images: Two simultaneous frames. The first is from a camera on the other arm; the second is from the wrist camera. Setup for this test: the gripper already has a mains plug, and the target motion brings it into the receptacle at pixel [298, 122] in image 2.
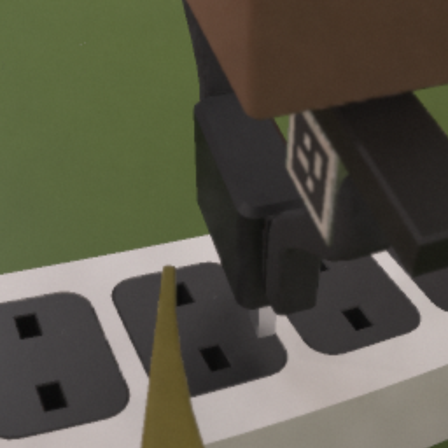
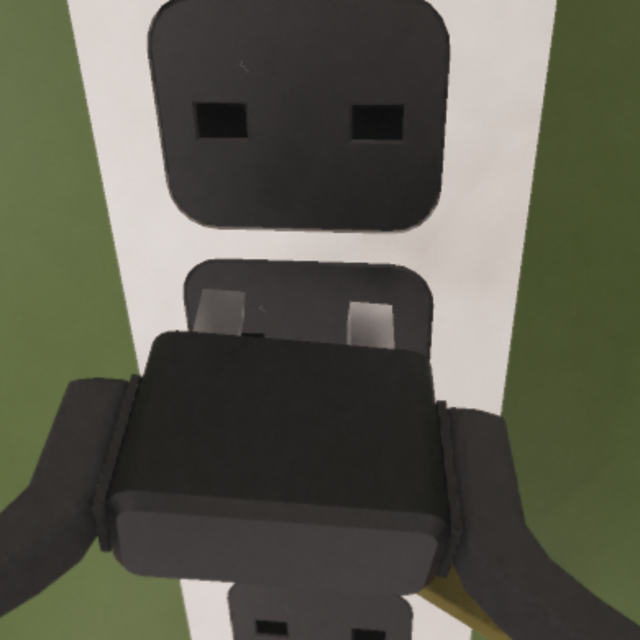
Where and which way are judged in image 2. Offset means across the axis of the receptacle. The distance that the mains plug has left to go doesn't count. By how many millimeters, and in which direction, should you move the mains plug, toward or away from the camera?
23.6 mm toward the camera
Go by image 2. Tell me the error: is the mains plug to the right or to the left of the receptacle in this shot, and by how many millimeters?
To the right, 9.0 millimeters
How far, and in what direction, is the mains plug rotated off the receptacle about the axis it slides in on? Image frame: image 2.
7.2 degrees clockwise
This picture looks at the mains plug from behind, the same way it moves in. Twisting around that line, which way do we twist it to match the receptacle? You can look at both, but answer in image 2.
Counterclockwise.
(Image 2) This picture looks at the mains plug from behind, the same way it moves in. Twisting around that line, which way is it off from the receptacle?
Clockwise.
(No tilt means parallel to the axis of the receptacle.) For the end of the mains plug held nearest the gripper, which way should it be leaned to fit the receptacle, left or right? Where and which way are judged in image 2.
left
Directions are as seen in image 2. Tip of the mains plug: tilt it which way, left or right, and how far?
7.8° to the right
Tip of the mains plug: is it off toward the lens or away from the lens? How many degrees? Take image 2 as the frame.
Toward the lens, 5.6°
